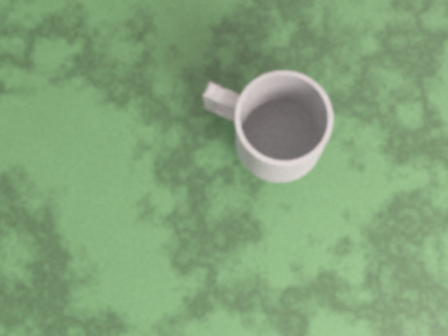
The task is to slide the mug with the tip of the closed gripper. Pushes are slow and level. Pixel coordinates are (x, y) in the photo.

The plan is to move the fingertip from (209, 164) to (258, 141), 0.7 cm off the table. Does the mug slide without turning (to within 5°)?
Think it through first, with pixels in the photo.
In the photo, it goes mostly right.
The center of mass is at (273, 127). Projected to the push's height, it's at (272, 134).
The push's line passes through the center of mass.
Pushing right, through the center of mass, slides it with almost no turn.
Answer: Yes.
